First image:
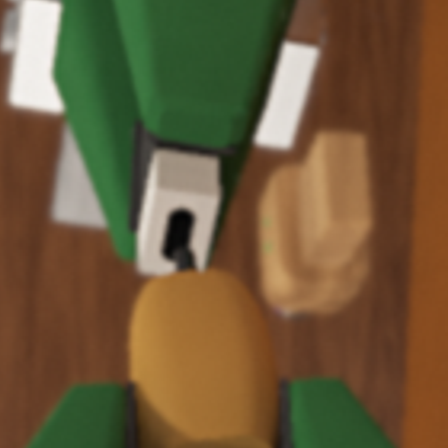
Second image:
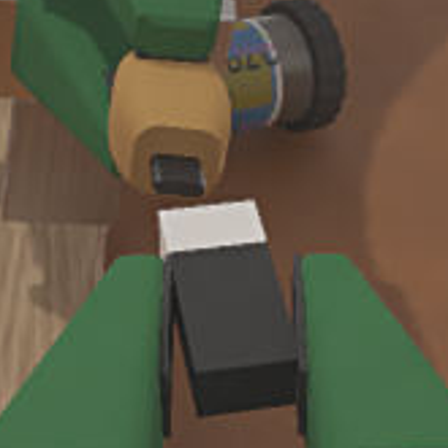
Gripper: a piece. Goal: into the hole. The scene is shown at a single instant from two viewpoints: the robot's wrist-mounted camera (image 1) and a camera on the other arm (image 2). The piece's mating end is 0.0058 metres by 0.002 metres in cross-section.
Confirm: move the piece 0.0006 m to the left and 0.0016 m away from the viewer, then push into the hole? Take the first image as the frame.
Not yet. Swing the piece's tail end 6 deg to the left and 5 deg toward the viewer, pivoting on its leading end. Twist it 11 deg clockwise, as seen from its tail end. Then make that move, and push it straight in.
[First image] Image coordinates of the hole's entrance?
x=178, y=235
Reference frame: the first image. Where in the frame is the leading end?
x=185, y=270
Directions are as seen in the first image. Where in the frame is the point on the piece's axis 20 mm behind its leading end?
x=210, y=426
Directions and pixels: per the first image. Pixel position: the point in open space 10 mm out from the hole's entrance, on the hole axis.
x=178, y=298
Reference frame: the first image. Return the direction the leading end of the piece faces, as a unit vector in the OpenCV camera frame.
[-0.17, -0.73, 0.66]
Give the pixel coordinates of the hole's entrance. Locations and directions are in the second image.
x=207, y=228
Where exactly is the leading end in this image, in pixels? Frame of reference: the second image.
x=179, y=188
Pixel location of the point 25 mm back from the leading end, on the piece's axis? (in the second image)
x=163, y=83
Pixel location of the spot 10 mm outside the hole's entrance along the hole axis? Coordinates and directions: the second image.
x=191, y=172
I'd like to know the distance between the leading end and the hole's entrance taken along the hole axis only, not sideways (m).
0.0078 m
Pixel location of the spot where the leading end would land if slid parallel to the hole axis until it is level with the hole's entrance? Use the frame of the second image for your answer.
x=190, y=233
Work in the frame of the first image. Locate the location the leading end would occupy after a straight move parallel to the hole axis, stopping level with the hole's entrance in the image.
x=184, y=221
